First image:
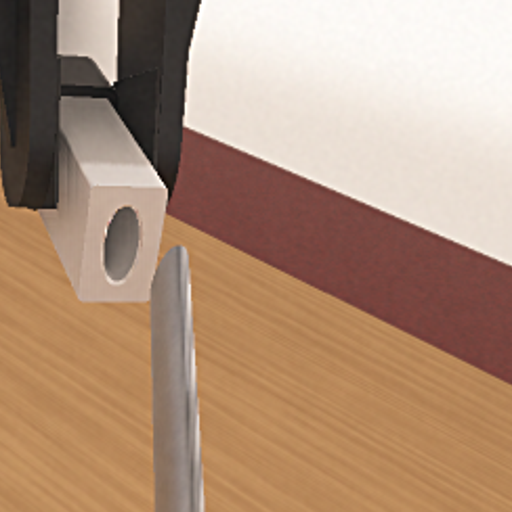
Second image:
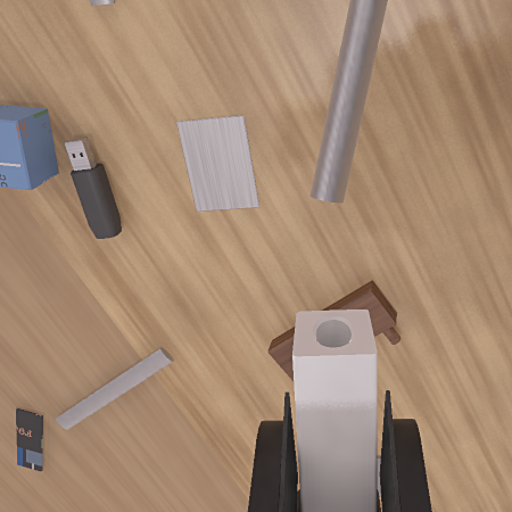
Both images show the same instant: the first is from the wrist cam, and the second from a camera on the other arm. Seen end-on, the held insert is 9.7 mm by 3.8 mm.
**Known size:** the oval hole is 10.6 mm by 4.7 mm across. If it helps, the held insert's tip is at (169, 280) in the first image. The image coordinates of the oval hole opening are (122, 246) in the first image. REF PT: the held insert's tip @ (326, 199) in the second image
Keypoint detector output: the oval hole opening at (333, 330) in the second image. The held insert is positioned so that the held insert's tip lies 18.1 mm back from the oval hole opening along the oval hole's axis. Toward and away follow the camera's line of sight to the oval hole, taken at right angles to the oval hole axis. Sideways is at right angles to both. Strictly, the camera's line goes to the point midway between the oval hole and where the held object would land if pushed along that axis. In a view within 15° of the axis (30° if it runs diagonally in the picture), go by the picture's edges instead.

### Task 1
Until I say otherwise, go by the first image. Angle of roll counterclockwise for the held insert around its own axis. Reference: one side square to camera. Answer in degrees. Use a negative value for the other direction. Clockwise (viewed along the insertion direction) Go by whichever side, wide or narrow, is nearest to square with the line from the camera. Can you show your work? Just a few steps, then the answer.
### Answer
Across its tip, its midline runs from (153, 276) to (184, 284)
Square to the camera, that would run from (153, 281) to (185, 279)
So it's rolled about 19° clockwise
=> -19

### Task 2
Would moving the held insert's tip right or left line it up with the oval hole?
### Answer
Left

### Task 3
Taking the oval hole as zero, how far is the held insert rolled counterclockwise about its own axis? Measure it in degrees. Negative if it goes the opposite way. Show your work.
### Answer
Across its tip, its midline runs from (153, 276) to (184, 284)
Matched to the oval hole, that would run from (153, 278) to (184, 282)
So it's rolled about 7° clockwise
=> -7

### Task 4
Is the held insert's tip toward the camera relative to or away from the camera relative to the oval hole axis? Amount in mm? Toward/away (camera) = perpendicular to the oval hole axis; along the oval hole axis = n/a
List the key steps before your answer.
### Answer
The first image: tip at (169, 280), oval hole at (122, 246)
The second image: tip at (326, 199), oval hole at (333, 330)
Let g be the gap along the axis, d the offset away from the first image's camera, and s the offset to the right in the first image
s ≈ 3.0 mm
In the first image it looks 6.1 mm out along the axis: 0.51 g + 0.86 d - 0.02 s = 6.1
In the second image it looks 15.2 mm out along the axis: 0.93 g + 0.3 d - 0.21 s = 15.2
Solving: g = 18.2 mm, d = -3.6 mm
=> Toward, 3.6 mm

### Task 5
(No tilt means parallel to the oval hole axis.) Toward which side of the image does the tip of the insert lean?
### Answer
Right

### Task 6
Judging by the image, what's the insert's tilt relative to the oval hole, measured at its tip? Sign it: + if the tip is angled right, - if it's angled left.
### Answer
15°
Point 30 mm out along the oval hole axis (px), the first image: (188, 367)
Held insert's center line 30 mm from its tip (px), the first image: (176, 445)
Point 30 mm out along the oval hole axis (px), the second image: (326, 87)
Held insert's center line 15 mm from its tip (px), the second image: (356, 60)
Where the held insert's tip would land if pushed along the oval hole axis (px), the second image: (331, 344)
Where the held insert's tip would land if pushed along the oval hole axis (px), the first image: (129, 213)

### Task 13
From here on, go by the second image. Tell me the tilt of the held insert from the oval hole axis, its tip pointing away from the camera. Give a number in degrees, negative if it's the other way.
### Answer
-6

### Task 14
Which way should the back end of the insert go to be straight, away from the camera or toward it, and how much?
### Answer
Toward the camera, 6 degrees.
